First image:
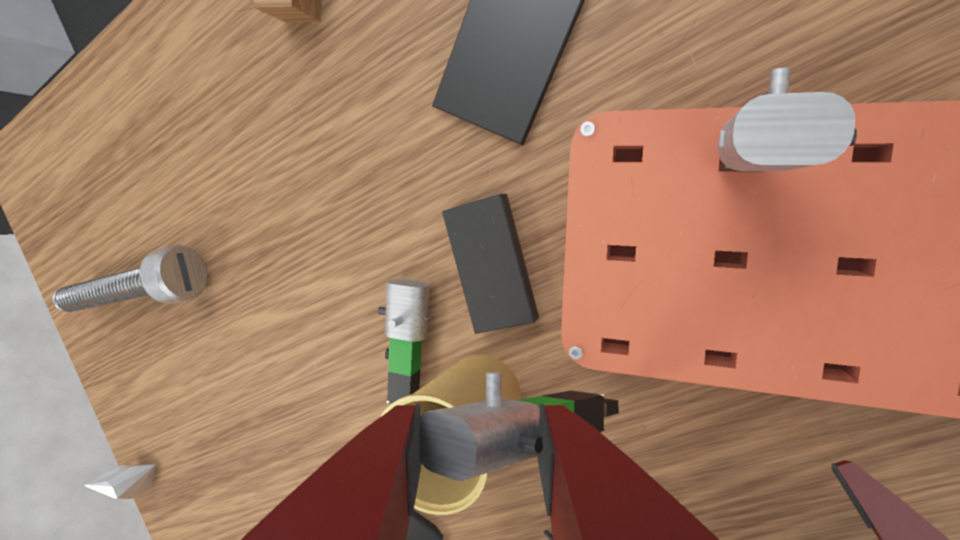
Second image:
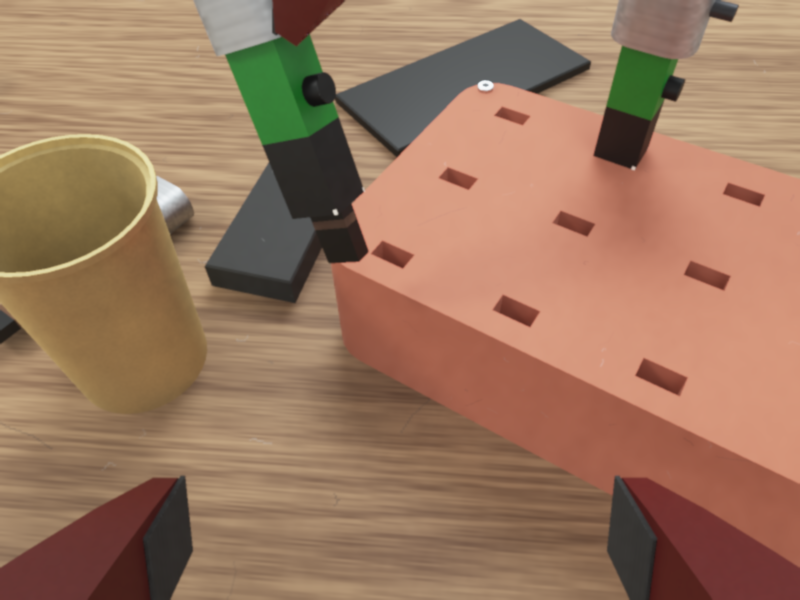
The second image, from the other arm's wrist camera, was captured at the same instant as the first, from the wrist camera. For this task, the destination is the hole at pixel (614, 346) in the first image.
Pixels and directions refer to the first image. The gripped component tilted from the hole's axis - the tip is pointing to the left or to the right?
Right
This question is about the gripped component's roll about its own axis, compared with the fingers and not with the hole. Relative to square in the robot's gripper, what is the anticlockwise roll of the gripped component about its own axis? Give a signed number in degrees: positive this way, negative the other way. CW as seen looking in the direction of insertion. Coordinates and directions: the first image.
-1
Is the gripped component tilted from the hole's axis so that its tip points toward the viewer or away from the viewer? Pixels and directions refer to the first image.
Away
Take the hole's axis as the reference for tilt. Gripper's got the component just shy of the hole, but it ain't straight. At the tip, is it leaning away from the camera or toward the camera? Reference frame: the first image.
Away
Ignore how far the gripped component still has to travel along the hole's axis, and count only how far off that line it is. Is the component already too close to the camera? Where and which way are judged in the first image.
No
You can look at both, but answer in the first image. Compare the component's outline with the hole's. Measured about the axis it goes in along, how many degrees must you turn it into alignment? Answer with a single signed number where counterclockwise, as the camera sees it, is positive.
-8 degrees
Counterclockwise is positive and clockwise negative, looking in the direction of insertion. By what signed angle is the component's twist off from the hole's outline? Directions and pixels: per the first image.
+8°
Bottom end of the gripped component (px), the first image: [607, 404]
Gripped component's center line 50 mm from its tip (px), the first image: [505, 429]
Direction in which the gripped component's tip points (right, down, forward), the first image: [0.70, 0.07, 0.71]
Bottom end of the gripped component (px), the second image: [348, 258]
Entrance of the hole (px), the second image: [392, 254]
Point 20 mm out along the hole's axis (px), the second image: [389, 191]
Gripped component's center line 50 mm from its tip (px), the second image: [255, 13]
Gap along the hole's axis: 13.1 mm
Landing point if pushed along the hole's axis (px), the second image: [353, 297]
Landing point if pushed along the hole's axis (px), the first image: [610, 390]
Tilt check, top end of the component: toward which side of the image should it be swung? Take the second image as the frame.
Right
